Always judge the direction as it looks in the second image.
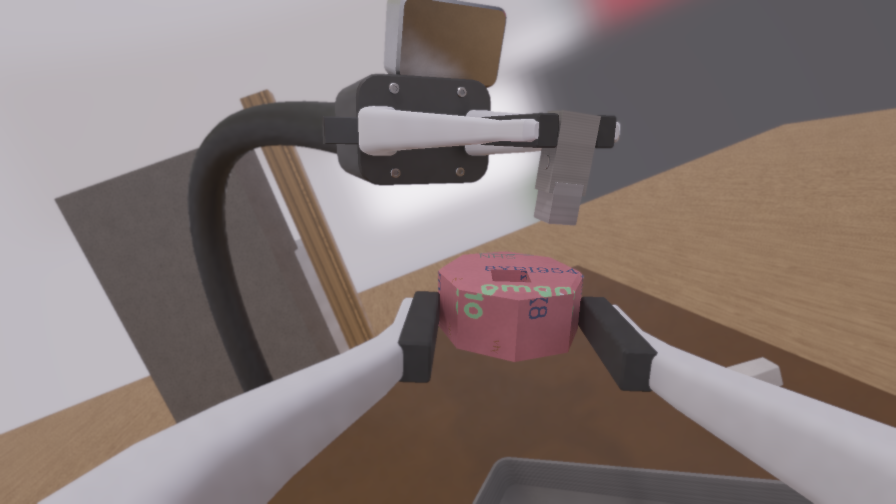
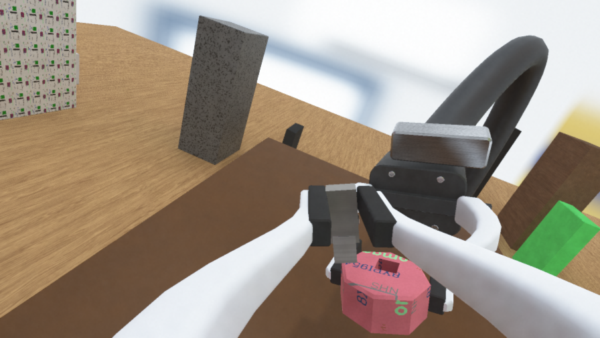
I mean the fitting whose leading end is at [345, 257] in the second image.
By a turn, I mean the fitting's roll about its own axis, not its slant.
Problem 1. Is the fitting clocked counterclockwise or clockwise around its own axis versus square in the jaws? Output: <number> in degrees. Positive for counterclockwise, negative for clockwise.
-5

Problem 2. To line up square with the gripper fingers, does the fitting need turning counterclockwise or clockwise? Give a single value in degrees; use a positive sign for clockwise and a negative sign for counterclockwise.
-5
